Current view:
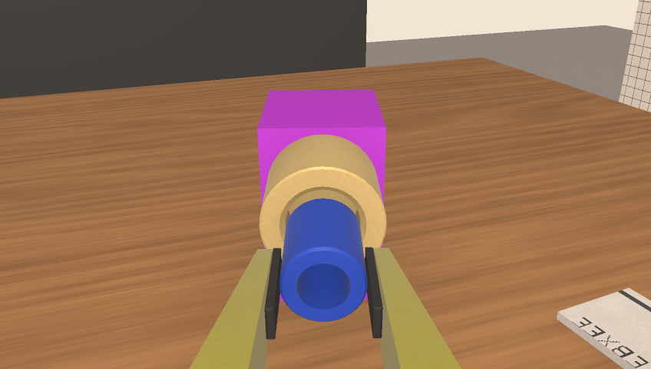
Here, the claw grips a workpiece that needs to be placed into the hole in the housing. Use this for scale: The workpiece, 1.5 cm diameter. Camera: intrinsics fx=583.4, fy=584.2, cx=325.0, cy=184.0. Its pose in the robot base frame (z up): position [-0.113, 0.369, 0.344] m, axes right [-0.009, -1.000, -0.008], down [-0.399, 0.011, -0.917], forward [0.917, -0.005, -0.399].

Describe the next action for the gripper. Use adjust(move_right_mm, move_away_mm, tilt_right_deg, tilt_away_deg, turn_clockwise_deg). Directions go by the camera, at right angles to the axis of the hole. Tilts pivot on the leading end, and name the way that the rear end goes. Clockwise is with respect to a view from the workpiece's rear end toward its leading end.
adjust(0.0, -0.2, 0, 0, 0)

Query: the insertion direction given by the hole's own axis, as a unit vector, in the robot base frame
[1.00, 0.00, 0.00]

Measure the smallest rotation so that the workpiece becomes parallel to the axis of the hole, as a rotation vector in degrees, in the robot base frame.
[0, 0, 0]

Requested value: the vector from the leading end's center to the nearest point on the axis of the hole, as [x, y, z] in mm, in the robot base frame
[0.0, 0.0, 0.2]

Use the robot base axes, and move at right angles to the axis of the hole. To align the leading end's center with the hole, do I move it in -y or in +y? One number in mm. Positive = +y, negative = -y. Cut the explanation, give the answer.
0.0

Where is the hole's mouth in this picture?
[322, 226]

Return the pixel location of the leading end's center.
[323, 232]

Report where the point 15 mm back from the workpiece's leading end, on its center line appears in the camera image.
[323, 273]

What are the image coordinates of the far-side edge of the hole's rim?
[323, 259]

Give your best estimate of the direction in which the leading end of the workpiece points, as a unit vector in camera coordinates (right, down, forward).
[-0.01, -0.40, 0.92]

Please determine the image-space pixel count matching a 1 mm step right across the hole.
4.9

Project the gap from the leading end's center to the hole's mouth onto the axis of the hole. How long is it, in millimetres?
2.2 mm

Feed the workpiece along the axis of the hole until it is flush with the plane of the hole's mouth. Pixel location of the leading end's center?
[322, 227]
